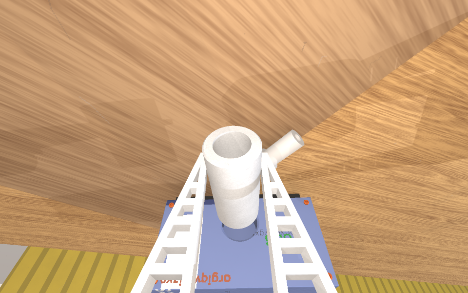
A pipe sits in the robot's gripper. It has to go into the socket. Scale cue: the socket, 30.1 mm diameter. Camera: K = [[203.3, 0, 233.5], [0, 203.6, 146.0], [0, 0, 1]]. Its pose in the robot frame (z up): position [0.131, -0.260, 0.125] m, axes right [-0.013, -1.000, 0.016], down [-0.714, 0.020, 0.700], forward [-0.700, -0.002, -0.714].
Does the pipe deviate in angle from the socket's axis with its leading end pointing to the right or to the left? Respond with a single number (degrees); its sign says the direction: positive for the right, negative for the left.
2
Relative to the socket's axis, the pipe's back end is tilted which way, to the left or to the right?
left
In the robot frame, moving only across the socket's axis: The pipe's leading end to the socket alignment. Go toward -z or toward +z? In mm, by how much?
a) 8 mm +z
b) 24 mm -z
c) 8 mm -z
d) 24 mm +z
c
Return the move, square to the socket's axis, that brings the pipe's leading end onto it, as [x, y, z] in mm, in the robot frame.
[0.0, -2.0, -8.3]
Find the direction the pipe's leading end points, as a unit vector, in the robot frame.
[-1.00, -0.04, -0.01]
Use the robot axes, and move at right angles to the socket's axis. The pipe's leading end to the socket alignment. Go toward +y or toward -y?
-y
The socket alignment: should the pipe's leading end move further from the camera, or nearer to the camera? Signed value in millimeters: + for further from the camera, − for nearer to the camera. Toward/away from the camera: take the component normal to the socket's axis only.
8
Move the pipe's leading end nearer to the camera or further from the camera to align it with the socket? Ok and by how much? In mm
further, 8 mm
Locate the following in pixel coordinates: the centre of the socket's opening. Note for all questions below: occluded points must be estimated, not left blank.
(239, 221)
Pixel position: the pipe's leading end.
(237, 208)
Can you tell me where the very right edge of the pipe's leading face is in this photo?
(258, 208)
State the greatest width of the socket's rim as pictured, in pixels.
35 px
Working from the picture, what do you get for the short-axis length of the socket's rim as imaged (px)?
34 px
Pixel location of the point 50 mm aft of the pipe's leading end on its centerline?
(233, 160)
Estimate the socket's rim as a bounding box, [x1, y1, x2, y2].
[222, 205, 257, 239]
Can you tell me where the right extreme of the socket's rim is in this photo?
(257, 221)
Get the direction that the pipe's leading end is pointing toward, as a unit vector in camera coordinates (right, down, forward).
[0.06, 0.71, 0.70]
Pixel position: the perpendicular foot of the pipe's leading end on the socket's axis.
(239, 197)
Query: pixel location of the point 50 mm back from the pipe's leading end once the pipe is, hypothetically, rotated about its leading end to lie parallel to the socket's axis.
(237, 159)
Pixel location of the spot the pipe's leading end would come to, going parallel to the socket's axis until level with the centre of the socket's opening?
(237, 231)
